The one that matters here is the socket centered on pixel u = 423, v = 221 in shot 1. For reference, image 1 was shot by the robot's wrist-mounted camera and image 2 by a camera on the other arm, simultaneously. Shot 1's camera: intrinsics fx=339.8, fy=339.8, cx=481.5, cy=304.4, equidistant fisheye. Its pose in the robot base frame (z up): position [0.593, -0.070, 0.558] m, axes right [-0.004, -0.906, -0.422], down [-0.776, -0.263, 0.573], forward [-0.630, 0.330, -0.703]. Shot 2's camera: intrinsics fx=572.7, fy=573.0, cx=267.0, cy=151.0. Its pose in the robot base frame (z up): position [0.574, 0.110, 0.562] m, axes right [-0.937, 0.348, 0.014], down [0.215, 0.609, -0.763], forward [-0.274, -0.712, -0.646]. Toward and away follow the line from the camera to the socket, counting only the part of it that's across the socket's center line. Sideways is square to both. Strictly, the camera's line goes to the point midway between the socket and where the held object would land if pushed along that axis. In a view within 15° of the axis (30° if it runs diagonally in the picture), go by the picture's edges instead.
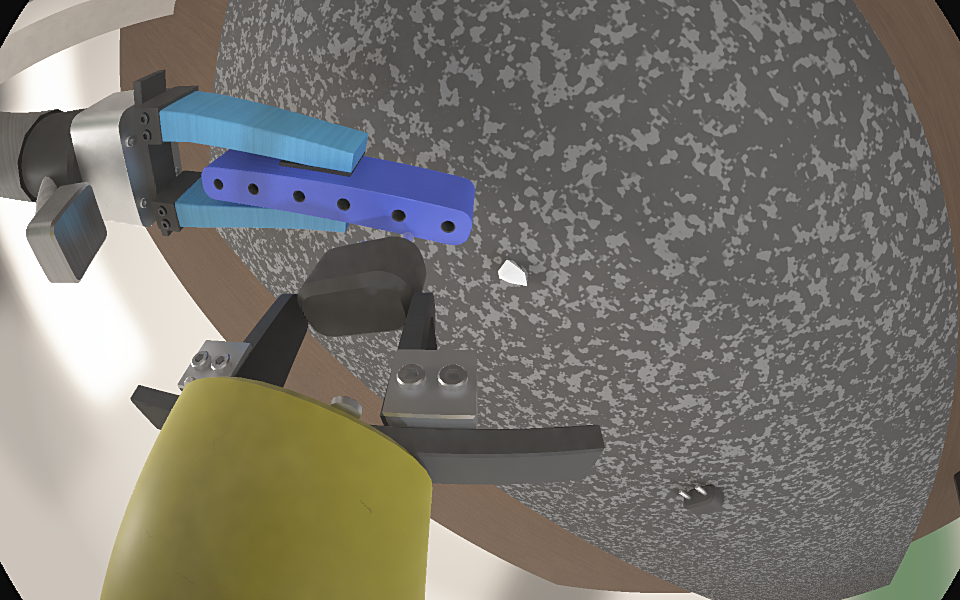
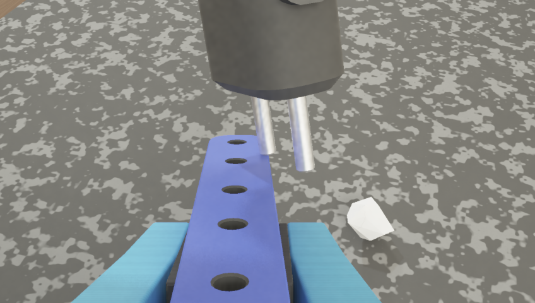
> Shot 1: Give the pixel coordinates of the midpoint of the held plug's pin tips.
(385, 240)
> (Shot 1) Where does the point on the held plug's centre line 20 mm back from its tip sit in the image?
(372, 267)
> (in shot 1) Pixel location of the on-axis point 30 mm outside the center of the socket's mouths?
(408, 274)
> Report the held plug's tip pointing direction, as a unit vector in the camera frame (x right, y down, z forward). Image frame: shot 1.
[0.00, -0.62, 0.78]
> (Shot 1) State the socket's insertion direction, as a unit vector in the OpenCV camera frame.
[0.02, -0.73, 0.68]
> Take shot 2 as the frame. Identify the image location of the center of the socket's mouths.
(236, 150)
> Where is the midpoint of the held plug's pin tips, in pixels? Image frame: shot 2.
(285, 161)
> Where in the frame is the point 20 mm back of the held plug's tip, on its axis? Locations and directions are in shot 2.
(274, 80)
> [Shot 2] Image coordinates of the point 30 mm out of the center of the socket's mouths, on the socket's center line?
(235, 36)
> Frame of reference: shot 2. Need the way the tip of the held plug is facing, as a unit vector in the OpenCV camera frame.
[0.14, 0.95, 0.29]
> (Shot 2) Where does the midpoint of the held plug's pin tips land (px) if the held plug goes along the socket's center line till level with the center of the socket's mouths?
(285, 164)
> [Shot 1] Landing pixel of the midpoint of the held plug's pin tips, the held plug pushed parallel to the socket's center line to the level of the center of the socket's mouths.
(386, 239)
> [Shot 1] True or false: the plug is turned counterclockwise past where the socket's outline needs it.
True
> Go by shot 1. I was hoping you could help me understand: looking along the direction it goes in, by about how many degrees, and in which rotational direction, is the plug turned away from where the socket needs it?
25° counterclockwise
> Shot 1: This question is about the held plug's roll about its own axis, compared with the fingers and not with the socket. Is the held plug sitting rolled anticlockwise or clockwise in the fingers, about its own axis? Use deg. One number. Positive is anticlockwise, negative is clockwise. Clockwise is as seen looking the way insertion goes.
+9
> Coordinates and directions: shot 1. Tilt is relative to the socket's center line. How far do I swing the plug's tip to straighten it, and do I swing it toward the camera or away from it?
8°, toward the camera
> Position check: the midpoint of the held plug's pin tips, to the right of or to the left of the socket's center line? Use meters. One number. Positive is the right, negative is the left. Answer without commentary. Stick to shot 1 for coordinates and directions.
-0.0113
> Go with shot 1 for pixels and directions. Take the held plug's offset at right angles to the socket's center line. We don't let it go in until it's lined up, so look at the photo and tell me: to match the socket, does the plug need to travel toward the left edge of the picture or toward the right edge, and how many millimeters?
Toward the right edge, 11.3 mm
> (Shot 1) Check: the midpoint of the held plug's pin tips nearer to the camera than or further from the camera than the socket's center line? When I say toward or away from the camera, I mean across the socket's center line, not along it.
Further
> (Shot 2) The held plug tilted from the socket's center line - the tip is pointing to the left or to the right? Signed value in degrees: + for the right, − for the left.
+8
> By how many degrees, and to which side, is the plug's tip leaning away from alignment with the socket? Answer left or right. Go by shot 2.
8 degrees, right
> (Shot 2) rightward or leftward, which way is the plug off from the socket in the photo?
rightward
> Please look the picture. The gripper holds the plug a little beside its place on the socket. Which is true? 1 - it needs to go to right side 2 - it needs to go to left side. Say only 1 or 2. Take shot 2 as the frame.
2
